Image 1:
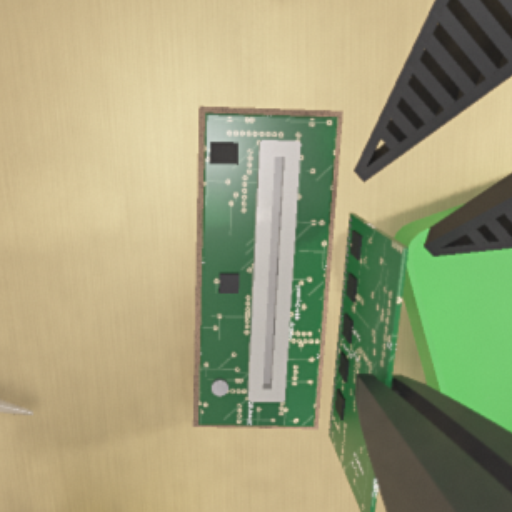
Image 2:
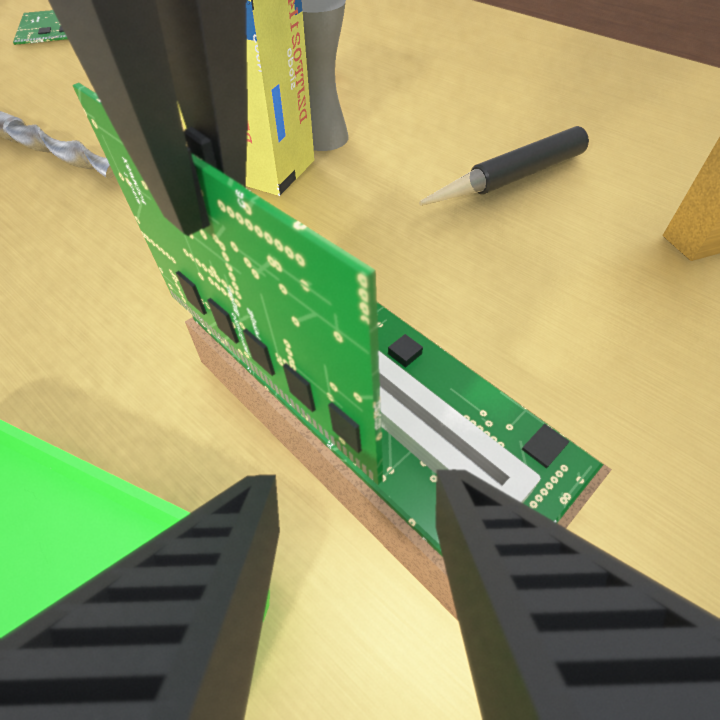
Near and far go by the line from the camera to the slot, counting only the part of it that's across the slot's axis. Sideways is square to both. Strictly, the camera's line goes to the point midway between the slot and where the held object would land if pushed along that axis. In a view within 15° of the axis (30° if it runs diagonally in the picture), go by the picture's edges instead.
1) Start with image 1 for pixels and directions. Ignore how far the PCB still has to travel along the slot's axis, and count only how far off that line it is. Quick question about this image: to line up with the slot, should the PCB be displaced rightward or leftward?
It should be displaced leftward.

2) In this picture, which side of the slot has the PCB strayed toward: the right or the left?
It has strayed toward the right.

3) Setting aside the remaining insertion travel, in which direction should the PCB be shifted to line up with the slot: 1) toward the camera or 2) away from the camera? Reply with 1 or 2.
1

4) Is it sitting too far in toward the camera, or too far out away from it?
Too far out away from it

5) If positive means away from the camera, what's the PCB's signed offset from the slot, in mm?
+27.2 mm

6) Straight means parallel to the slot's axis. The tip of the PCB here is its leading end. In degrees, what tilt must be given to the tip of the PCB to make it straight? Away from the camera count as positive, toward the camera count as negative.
+3°

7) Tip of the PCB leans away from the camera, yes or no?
No

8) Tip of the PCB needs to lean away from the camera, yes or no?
Yes
